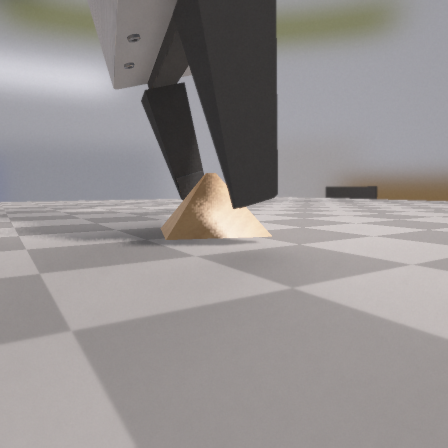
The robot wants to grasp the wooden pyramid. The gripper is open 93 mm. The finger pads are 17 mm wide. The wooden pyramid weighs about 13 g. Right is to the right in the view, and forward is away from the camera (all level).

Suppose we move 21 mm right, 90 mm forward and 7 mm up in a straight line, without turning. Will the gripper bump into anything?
No.
